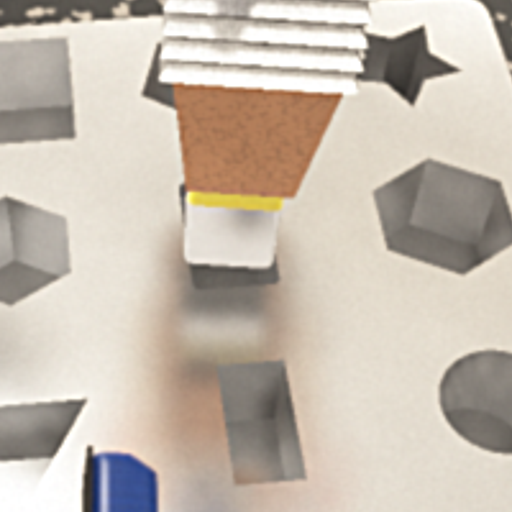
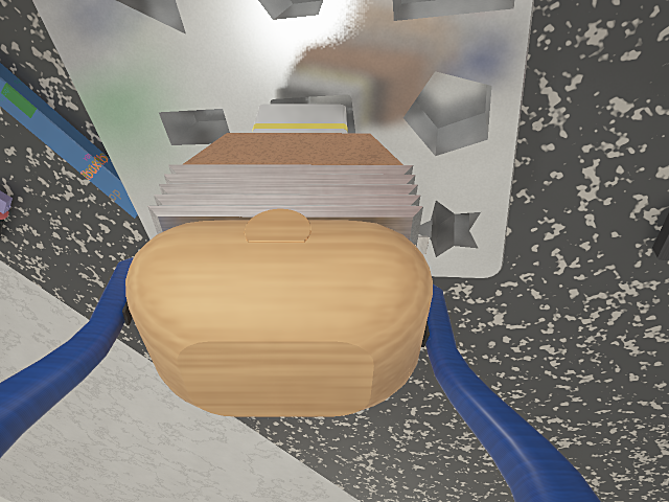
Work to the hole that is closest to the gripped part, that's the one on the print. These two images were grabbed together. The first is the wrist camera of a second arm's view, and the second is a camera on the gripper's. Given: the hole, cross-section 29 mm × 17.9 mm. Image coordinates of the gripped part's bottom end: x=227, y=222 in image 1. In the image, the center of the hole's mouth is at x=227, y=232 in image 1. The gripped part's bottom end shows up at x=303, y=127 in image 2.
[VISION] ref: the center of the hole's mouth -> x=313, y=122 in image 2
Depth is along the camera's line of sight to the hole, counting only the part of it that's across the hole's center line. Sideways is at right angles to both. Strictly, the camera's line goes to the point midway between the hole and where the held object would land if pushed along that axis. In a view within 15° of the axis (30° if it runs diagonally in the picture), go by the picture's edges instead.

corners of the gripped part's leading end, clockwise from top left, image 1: x=188, y=180, x=267, y=185, x=270, y=268, x=185, y=262
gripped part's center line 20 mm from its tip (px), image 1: x=238, y=140
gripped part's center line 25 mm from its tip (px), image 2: x=299, y=166
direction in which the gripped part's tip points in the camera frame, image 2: [0.00, -0.67, 0.74]
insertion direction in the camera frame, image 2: [0.21, -0.63, 0.75]
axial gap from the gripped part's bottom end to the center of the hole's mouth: 6 mm
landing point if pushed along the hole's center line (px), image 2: x=307, y=120
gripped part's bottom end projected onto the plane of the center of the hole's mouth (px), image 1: x=226, y=239

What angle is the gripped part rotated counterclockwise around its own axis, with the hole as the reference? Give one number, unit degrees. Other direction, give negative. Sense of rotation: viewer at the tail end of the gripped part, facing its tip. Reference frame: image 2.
-9

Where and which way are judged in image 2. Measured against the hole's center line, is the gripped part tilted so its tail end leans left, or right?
right

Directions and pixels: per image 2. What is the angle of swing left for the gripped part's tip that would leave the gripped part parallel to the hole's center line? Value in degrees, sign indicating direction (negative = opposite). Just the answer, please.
-12

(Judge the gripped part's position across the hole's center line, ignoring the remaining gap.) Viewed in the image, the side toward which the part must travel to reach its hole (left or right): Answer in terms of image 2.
Right

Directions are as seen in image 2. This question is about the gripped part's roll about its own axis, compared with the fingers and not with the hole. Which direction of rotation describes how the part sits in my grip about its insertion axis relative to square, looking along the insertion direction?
Counterclockwise

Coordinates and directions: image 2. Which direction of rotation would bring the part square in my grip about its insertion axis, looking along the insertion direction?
Clockwise

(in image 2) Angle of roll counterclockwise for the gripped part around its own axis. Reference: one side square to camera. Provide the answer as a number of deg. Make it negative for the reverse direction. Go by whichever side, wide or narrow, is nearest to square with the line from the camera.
+8
